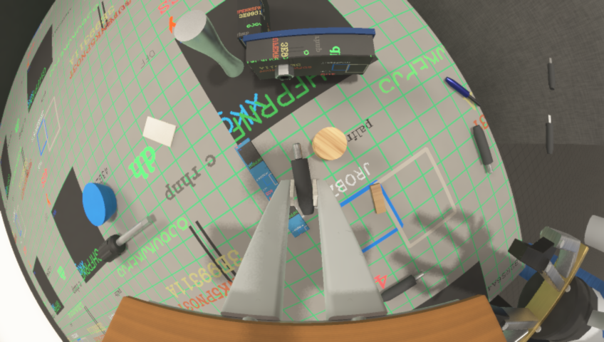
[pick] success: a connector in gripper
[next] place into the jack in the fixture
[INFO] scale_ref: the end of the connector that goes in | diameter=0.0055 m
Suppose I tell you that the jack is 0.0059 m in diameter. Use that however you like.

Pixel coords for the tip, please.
(296, 143)
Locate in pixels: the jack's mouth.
(284, 77)
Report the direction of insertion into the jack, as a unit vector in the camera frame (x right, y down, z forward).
[-0.05, -0.99, -0.10]
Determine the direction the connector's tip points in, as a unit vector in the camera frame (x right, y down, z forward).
[-0.17, -0.98, -0.11]
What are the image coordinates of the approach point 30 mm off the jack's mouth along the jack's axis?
(286, 120)
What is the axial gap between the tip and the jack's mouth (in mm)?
45
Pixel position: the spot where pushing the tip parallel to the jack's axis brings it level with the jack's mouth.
(293, 78)
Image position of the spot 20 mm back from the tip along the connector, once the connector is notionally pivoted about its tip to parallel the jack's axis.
(297, 173)
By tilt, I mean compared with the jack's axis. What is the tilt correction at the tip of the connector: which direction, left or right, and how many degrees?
Right, 7.3°
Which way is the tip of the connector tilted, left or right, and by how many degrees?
Left, 7.3 degrees
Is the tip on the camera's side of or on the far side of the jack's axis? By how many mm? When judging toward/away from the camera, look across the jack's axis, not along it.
3 mm to the far side
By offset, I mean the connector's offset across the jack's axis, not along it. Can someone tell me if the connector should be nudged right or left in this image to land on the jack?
It should be nudged left.
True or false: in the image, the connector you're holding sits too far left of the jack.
False
